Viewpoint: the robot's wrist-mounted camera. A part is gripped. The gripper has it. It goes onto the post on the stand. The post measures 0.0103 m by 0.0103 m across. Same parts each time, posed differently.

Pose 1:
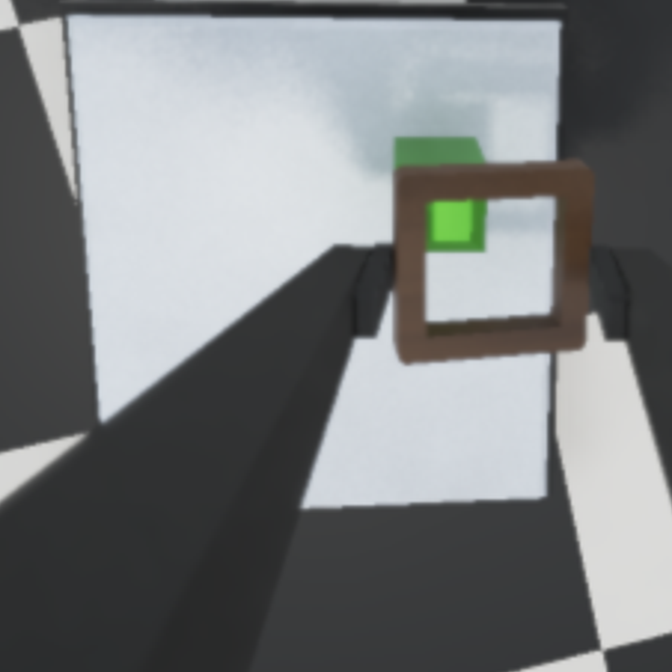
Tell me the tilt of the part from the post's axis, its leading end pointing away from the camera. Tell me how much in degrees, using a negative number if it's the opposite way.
-4
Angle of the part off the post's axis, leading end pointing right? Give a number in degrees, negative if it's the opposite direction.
-7
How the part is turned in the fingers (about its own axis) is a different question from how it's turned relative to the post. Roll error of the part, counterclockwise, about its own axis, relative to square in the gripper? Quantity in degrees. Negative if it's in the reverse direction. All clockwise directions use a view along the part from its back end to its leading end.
0
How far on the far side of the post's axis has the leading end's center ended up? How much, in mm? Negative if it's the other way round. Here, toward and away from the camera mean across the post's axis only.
4.4
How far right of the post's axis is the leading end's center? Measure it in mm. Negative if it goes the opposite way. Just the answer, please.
3.7
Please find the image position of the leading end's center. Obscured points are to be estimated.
(487, 254)

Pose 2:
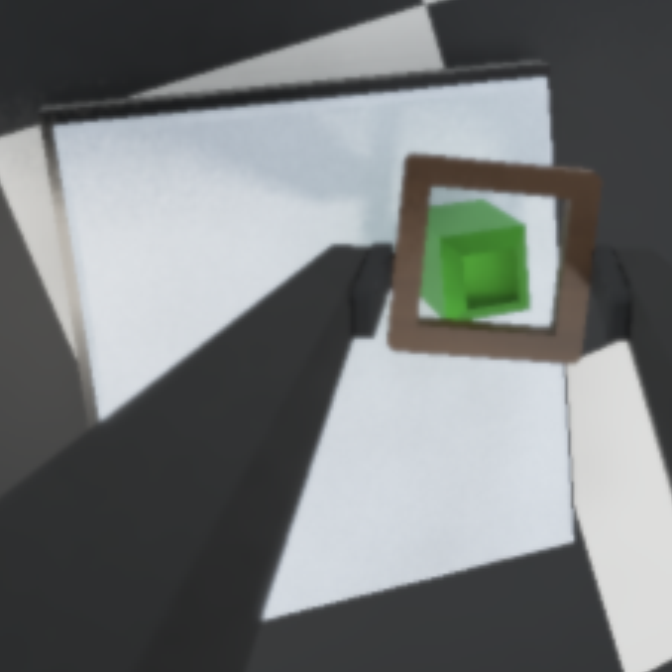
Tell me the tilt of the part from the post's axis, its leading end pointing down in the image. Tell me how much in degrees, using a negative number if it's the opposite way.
3
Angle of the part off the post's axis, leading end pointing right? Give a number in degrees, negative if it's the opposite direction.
13
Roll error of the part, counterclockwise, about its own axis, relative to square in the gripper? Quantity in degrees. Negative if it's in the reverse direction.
-5
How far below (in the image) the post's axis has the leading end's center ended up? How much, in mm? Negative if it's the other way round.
-3.6
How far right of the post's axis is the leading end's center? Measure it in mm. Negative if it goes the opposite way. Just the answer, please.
-1.1
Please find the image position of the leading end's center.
(491, 255)
